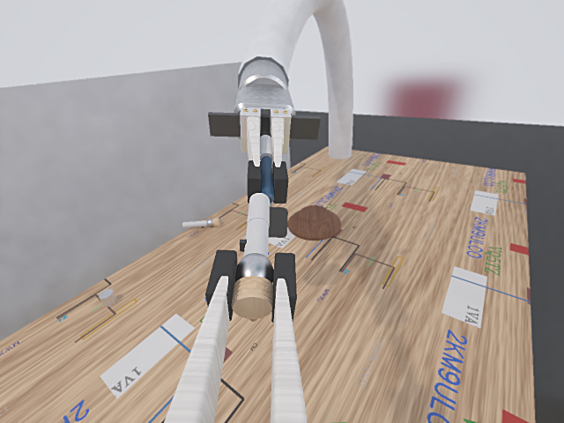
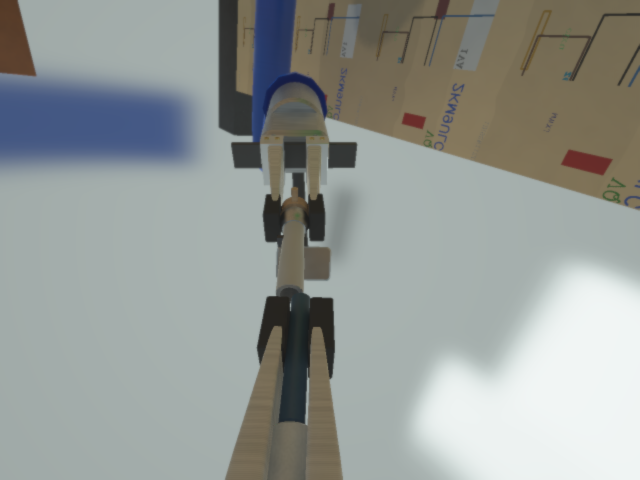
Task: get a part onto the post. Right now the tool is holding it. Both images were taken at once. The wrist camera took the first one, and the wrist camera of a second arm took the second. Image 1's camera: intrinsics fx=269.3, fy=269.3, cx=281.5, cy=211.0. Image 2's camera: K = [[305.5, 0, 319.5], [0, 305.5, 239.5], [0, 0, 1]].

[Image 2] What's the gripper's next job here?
Tilt the part's back end 2° right, pivoting on its leading end. Shift the part 0.0050 m right and 0.0010 m towards the camera. Then guide it straight on.
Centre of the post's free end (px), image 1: (267, 200)
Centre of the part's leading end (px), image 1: (259, 200)
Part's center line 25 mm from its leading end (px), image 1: (257, 228)
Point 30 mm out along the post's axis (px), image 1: (269, 234)
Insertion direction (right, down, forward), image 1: [-0.06, -0.64, 0.77]
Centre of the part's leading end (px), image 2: (289, 294)
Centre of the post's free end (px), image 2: (301, 296)
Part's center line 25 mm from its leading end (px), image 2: (292, 256)
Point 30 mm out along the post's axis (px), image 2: (304, 251)
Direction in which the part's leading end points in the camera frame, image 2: [0.03, 0.59, -0.80]
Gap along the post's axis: 0.0016 m
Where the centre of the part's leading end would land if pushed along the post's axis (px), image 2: (289, 297)
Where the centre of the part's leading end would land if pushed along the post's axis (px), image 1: (259, 199)
